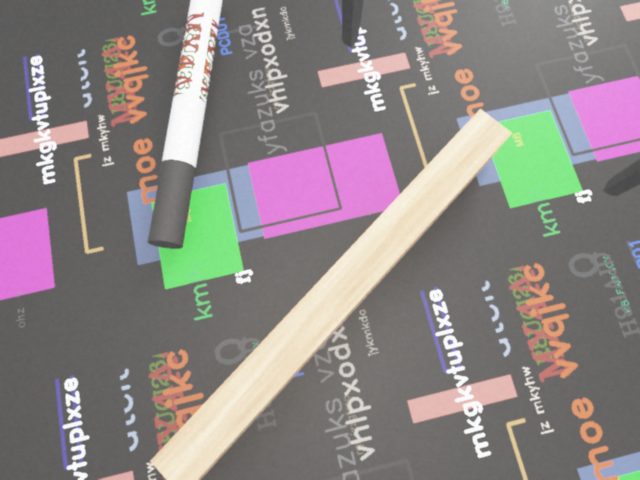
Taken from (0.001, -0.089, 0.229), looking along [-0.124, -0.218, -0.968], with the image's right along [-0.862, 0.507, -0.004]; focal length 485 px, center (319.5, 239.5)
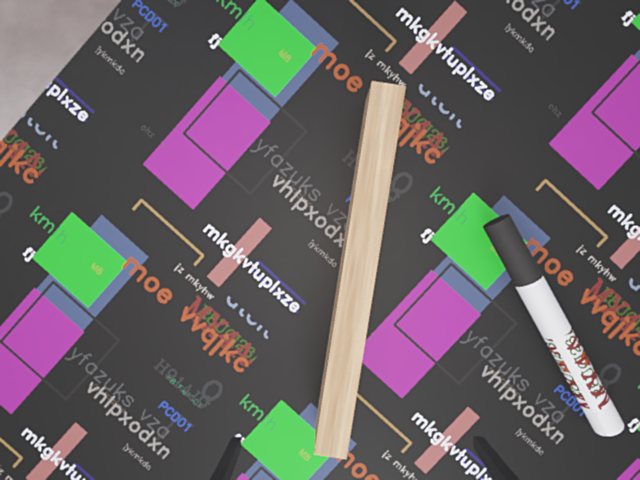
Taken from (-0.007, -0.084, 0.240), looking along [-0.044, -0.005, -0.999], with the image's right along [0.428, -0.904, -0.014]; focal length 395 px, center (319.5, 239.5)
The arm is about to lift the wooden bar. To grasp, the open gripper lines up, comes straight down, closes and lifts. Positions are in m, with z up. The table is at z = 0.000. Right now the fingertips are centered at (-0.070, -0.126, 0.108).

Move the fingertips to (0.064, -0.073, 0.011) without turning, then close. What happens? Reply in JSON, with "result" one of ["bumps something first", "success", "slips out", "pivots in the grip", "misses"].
{"result": "success"}
